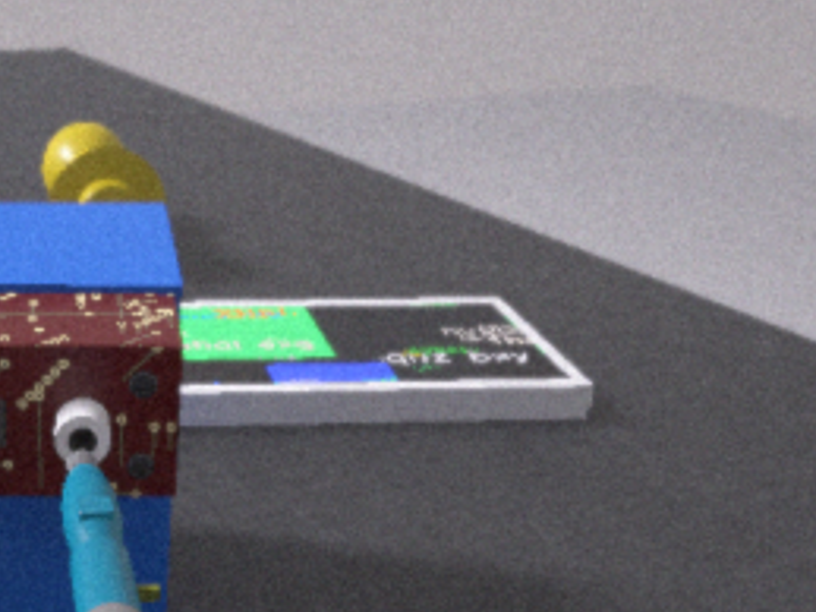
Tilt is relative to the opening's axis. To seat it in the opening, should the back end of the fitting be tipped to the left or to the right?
left
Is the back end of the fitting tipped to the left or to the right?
right
